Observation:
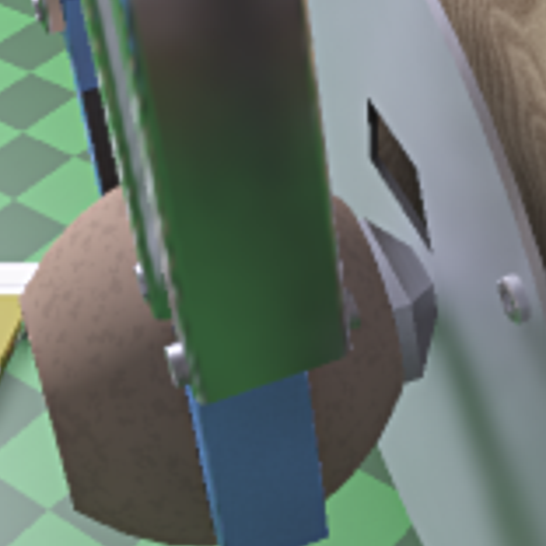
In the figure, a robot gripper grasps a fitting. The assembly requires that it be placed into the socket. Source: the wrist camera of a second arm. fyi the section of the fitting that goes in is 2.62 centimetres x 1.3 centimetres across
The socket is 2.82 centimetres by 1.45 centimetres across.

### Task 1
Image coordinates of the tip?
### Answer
(423, 277)
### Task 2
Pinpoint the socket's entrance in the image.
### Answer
(395, 168)
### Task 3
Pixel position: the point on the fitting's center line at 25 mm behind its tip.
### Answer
(272, 327)
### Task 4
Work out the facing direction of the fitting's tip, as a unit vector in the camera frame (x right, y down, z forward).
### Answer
[0.93, -0.24, 0.28]
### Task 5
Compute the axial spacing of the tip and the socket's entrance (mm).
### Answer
0.9
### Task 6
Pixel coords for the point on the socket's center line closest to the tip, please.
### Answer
(390, 170)
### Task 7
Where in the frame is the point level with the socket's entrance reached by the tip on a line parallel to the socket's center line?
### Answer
(428, 275)
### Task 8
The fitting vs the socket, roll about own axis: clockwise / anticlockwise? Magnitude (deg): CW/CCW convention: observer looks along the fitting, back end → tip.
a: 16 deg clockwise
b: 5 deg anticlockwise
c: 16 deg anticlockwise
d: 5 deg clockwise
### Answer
d
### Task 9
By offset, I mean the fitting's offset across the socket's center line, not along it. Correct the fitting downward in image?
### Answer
No
